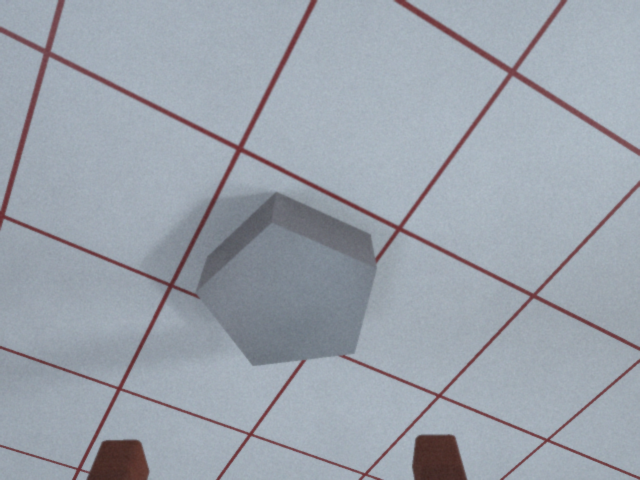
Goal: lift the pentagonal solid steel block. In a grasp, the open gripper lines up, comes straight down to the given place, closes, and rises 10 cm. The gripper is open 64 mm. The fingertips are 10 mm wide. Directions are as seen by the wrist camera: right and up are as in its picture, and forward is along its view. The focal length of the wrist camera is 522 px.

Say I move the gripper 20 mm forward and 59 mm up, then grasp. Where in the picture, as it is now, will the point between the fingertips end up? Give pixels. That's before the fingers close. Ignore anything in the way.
[287, 210]

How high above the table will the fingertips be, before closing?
5 mm

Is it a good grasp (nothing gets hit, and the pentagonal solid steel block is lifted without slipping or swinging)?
No

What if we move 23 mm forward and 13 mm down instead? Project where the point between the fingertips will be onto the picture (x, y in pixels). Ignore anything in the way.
[286, 468]

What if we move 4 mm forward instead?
[281, 446]

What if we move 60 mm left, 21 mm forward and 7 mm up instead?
[71, 397]

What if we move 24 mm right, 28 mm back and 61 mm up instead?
[398, 189]

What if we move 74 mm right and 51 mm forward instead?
[512, 392]

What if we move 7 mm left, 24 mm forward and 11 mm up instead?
[261, 380]
